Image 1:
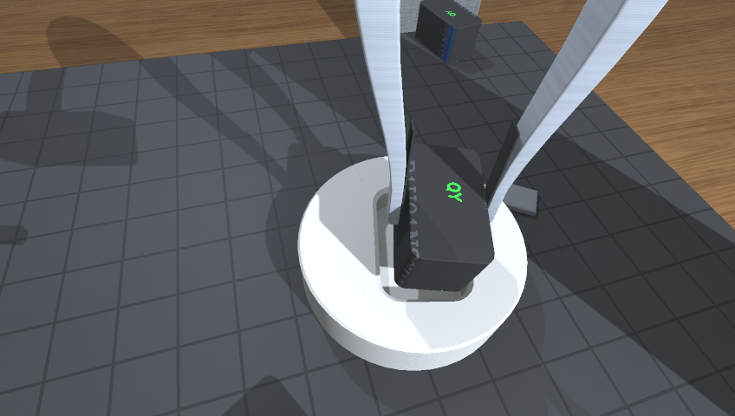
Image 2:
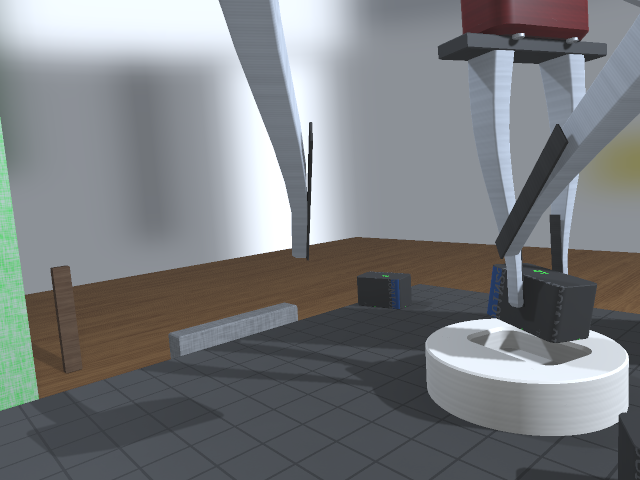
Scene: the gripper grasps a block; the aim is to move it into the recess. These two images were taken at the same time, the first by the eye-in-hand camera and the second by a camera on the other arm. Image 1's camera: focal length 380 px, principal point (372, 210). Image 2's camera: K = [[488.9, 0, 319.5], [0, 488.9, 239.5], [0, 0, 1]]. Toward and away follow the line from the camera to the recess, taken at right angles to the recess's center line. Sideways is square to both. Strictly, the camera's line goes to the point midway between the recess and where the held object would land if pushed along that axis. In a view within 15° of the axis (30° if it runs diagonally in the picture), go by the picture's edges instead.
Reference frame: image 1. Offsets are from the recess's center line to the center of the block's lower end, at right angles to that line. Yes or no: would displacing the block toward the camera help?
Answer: No

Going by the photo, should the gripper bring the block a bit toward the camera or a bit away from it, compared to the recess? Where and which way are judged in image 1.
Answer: A bit away from the camera, 5 mm.

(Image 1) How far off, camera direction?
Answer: 5 mm too close to the camera.

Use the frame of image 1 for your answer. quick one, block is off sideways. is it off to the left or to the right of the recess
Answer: to the right

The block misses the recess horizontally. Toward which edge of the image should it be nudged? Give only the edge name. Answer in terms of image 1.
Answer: left

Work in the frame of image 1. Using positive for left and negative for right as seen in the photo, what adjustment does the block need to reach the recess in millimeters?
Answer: +2 mm

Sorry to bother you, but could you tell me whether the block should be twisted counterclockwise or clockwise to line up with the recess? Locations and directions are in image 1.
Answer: Counterclockwise

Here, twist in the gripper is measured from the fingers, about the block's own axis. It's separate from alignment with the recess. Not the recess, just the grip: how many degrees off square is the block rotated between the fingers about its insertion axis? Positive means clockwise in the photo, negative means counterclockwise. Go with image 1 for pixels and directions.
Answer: 3°

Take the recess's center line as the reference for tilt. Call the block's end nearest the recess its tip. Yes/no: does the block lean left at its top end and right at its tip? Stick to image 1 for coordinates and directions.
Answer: no

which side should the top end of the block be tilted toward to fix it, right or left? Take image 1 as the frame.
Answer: left

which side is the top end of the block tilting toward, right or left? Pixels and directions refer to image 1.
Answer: right

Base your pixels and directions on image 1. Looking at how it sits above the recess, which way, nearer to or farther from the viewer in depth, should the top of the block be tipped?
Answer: Away from the viewer
